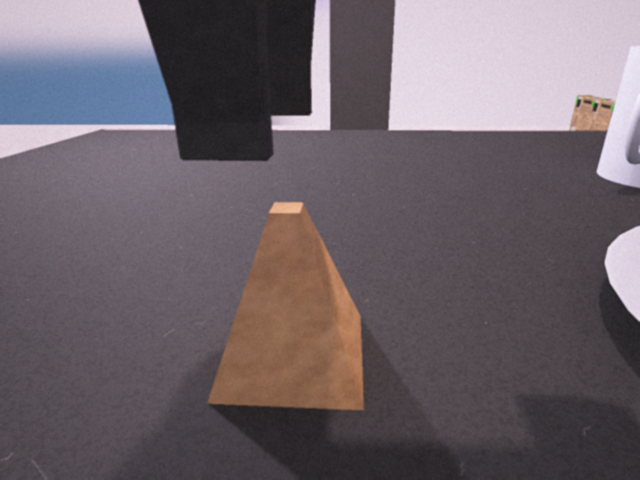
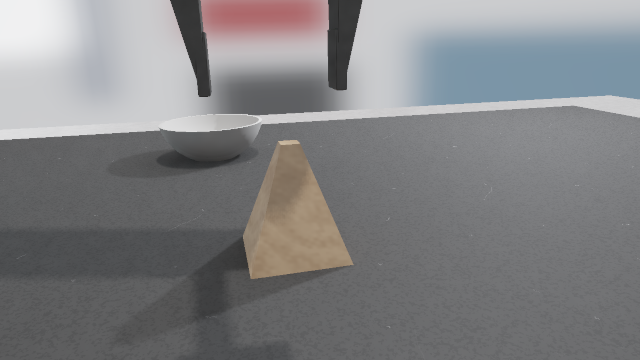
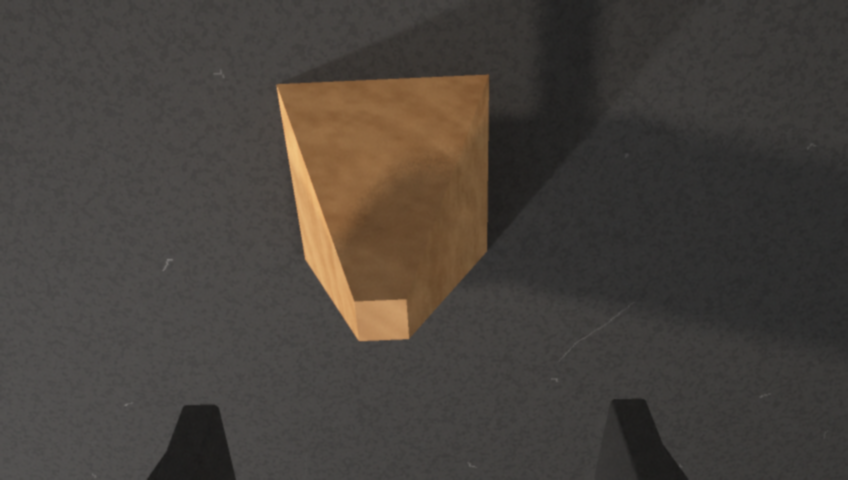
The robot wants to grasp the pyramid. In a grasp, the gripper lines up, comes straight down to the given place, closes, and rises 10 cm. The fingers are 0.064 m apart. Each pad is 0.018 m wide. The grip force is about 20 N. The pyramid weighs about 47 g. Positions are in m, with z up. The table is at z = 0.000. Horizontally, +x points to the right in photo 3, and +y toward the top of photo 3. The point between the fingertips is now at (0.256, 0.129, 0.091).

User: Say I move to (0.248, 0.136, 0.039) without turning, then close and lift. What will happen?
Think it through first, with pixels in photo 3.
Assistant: Open fingertips: (240, 242) and (518, 239)
Their height above the table: 0.039 m
Way in: clear.
The fingers overlap it by 0.025 m from their tips.
Width at the pads: 0.027 m
Once gripped, the pads press on it about 20° from head-on.
Weight: about 47 g
Center of mass: (388, 209), 0.003 m horizontally from the middle of where it's gripped
The pads can hold that.
Answer: It's held firmly, and lifts cleanly.

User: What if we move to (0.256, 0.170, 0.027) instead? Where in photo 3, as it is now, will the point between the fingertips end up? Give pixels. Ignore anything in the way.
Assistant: (412, 80)
